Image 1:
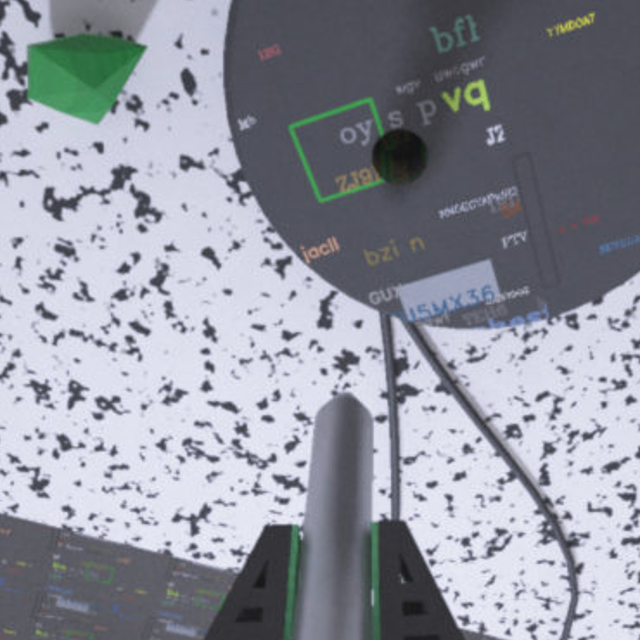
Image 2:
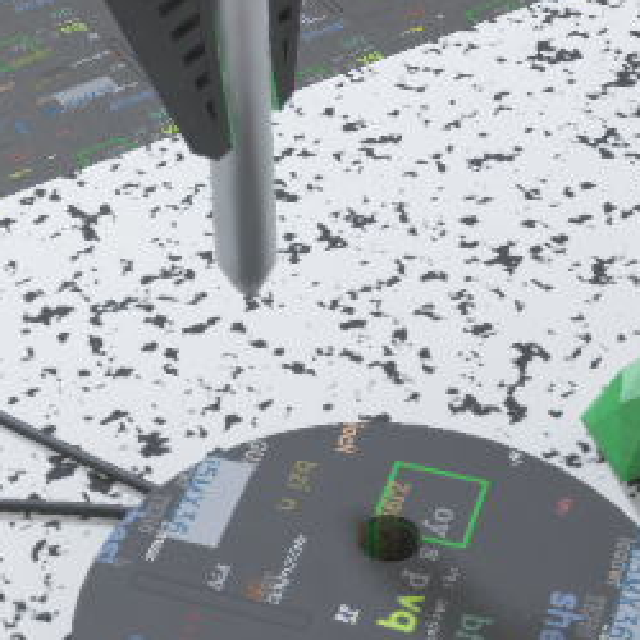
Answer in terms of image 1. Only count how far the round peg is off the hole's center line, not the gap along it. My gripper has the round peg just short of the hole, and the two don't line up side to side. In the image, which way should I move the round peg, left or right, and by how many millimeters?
Right, 11.3 mm
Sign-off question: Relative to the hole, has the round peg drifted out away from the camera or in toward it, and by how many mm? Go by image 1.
Out away from the camera, 38.6 mm
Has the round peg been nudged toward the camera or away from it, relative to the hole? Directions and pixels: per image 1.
Away from it
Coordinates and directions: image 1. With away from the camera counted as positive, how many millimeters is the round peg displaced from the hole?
38.6 mm
